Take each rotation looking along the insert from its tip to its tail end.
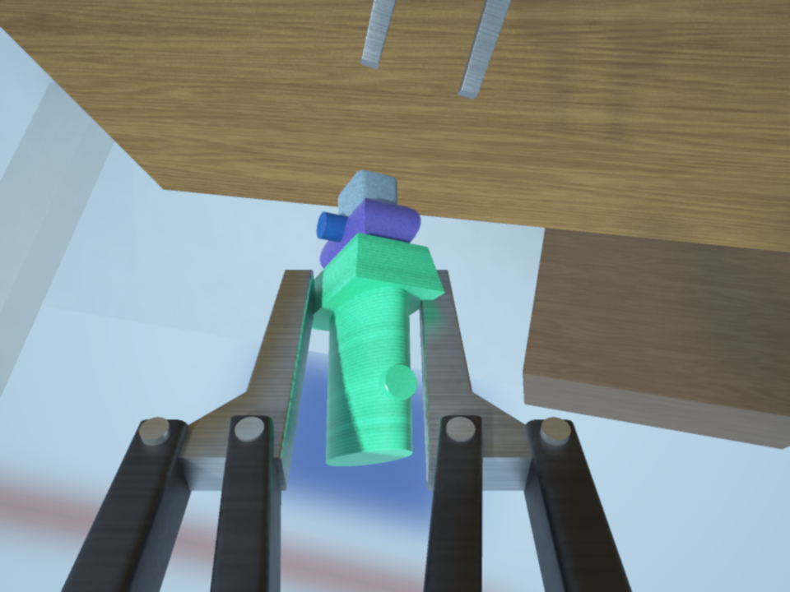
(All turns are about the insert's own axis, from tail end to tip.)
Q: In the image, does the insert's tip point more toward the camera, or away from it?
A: away

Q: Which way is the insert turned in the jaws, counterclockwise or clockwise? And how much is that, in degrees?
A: counterclockwise, 26°

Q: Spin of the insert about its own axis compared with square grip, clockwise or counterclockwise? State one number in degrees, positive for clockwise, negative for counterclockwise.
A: -26
